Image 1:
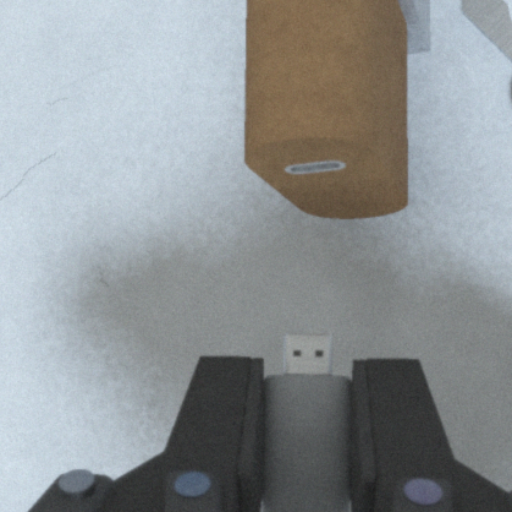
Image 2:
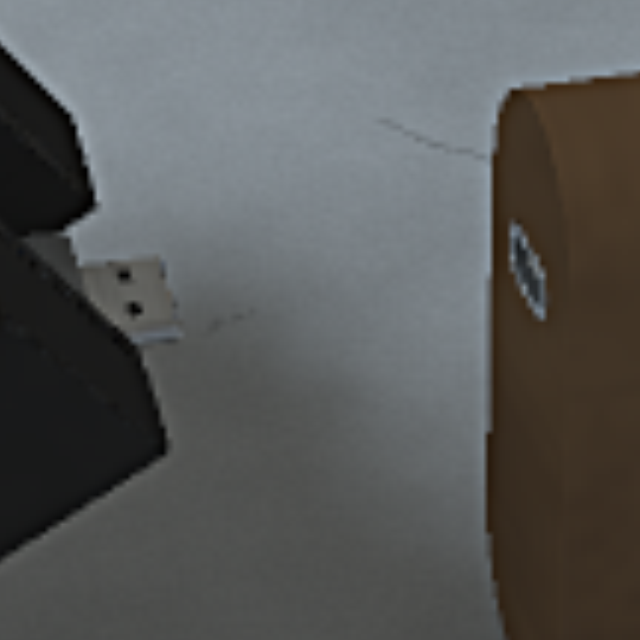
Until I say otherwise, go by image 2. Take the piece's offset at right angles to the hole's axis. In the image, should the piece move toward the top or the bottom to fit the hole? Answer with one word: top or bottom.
bottom
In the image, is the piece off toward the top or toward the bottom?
Top
